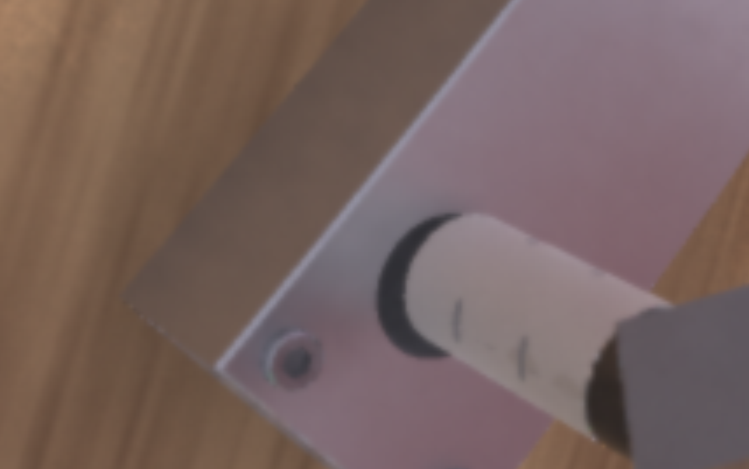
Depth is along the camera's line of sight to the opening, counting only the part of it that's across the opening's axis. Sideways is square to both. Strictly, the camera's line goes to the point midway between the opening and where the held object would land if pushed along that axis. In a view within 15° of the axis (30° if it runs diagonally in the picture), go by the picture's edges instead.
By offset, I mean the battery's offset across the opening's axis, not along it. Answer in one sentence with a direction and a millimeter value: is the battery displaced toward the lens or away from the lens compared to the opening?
It is displaced 1.1 mm away from the lens.
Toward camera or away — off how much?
1.1 mm away from the camera.
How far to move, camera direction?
1.1 mm toward the camera.
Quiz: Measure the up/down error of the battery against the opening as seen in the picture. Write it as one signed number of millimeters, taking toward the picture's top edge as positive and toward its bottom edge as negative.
+1.6 mm
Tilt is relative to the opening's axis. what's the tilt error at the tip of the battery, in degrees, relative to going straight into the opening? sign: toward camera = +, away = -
+4°
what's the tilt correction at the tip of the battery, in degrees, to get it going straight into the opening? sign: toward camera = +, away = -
-4°
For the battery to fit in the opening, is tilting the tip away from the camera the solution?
Yes
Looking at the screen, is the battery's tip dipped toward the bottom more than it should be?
No
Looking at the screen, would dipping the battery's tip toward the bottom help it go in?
Yes
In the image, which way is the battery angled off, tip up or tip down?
Tip up
